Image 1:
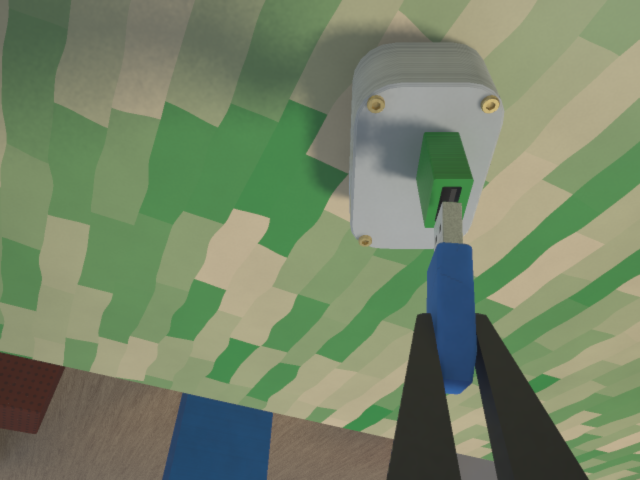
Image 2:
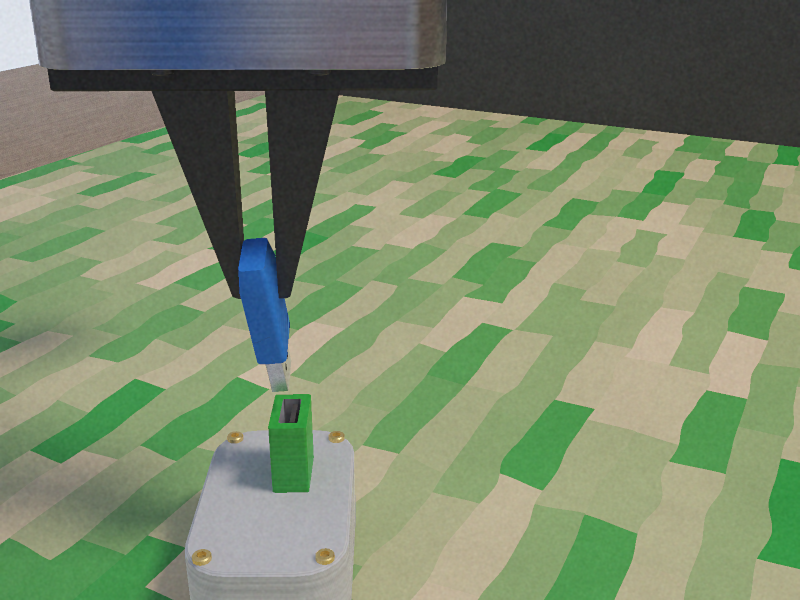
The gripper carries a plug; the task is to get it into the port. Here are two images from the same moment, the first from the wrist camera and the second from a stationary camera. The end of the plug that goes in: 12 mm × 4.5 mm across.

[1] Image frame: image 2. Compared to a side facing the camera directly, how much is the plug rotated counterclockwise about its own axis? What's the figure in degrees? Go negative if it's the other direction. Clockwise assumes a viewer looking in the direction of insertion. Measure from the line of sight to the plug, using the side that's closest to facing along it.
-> -13
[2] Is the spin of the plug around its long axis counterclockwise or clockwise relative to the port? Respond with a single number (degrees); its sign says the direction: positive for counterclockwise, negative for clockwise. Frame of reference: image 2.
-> 1
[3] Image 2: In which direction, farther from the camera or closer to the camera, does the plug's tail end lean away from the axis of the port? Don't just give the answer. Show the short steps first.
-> If it were straight, the plug would be seen about 61° from end-on
It's seen about 47° from end-on
Its tail end leans 61 - 47 = 14° closer to the camera, so its tip points farther from the camera
Answer: closer
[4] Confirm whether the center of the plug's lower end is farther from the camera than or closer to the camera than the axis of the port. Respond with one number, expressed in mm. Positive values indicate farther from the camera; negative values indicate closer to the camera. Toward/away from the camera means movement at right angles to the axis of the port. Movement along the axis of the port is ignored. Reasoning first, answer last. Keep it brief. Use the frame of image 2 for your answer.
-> Image 2: tip at [281, 376], port at [290, 410]
Image 1: tip at [447, 215], port at [447, 204]
Let g be the gap along the axis, d the offset away from image 2's camera, and s the offset to the right in image 2
s ≈ -1.7 mm
In image 2 it looks 9.4 mm out along the axis: 0.85 g + 0.52 d = 9.4
In image 1 it looks 2.4 mm out along the axis: 0.7 g - 0.7 d + 0.15 s = 2.4
Solving: g = 8.3 mm, d = 4.5 mm
Answer: 4.5
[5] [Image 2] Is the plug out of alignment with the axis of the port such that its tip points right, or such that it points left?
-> right
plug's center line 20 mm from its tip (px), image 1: [448, 290]
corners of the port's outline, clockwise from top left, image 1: [442, 186], [462, 186], [453, 221], [434, 221]
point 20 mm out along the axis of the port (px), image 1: [461, 262]
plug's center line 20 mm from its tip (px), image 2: [268, 320]
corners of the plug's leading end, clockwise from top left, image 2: [275, 362], [291, 360], [288, 391], [272, 392]
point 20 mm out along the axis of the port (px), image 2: [286, 345]
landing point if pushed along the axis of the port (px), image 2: [283, 402]
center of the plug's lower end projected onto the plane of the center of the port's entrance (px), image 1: [442, 192]
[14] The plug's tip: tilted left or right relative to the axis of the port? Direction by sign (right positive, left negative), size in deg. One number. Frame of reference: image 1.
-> 10
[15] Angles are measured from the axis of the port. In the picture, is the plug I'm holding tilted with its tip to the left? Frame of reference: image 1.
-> No
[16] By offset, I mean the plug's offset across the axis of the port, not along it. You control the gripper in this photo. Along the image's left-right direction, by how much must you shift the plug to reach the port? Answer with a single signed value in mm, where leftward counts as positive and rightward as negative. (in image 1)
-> -0.7 mm
